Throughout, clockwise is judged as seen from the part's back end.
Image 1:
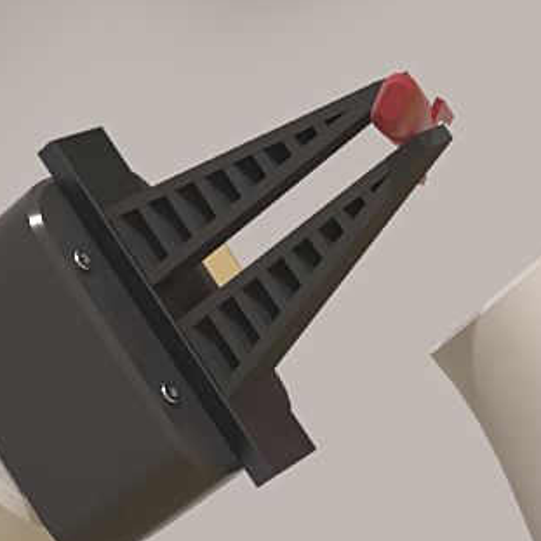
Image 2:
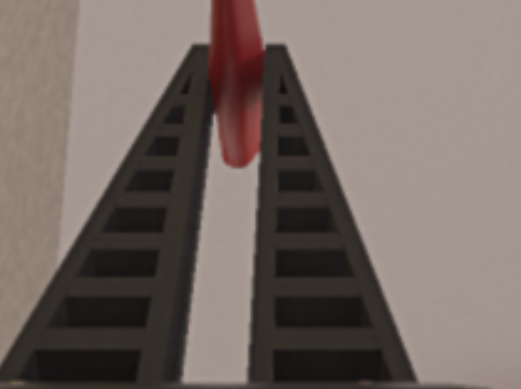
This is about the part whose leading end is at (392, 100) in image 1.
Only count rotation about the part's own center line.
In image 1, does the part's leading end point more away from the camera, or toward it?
toward
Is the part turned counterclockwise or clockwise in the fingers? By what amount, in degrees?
clockwise, 31.4 degrees
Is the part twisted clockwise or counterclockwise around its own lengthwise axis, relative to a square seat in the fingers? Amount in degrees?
clockwise, 31.4 degrees
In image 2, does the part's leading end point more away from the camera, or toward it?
away
